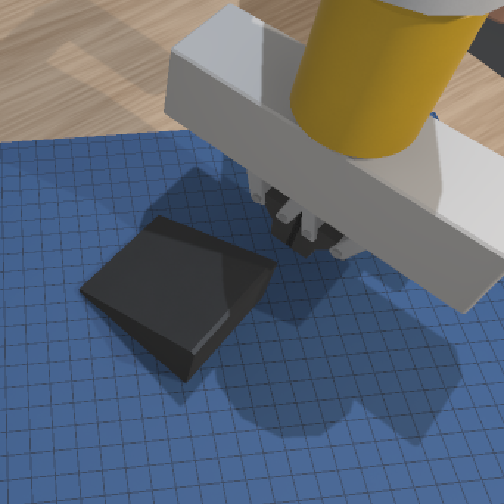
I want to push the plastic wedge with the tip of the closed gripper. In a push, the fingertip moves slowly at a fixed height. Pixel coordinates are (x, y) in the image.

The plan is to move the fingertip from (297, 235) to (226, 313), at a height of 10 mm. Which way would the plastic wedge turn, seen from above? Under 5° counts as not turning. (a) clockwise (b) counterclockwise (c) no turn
a
